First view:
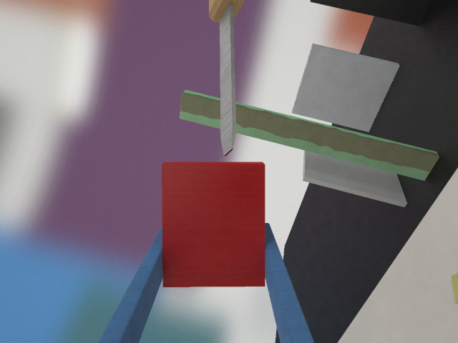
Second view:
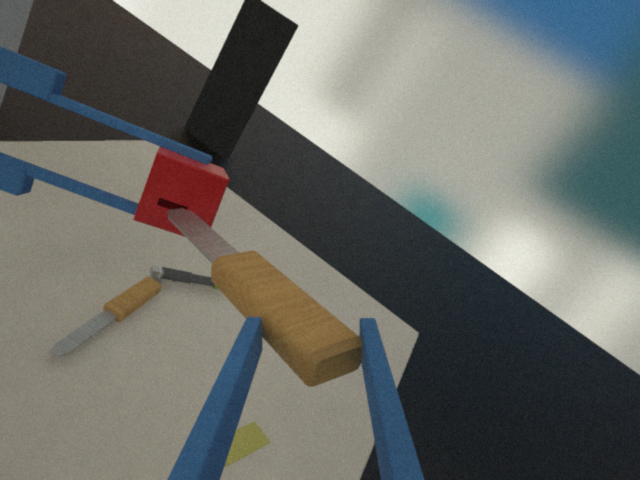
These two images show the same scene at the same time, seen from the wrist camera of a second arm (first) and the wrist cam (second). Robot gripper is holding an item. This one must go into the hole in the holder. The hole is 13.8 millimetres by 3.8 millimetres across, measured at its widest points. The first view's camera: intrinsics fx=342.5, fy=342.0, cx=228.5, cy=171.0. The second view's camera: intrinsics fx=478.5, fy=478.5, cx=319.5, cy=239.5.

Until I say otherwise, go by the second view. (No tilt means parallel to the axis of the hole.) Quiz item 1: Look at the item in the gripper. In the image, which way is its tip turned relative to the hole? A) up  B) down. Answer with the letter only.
A
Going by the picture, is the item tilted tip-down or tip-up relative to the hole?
tip-up
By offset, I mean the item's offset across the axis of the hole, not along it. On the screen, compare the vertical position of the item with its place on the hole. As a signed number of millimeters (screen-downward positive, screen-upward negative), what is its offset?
+1 mm
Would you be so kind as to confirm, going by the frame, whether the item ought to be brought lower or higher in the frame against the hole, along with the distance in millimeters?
Higher, 1 mm
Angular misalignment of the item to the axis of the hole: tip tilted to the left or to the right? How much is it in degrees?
18.4 degrees left
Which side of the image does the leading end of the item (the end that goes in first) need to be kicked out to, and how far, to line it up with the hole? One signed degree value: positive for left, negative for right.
-18.4°
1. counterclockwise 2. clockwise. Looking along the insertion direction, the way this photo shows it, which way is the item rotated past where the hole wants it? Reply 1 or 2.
1
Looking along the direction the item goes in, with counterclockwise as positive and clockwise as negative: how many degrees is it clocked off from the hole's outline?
22.5°
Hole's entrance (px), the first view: (226, 161)
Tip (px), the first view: (228, 152)
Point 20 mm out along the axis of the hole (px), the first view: (226, 107)
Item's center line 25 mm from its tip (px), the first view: (227, 93)
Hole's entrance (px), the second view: (172, 206)
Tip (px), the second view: (175, 210)
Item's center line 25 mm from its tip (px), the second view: (194, 228)
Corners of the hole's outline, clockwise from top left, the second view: (159, 197), (188, 207), (185, 214), (156, 205)
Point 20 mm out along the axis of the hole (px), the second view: (171, 215)
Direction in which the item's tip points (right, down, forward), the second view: [-0.55, -0.35, 0.76]
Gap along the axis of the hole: 3 mm
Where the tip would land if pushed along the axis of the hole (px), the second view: (175, 208)
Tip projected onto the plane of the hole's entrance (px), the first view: (228, 161)
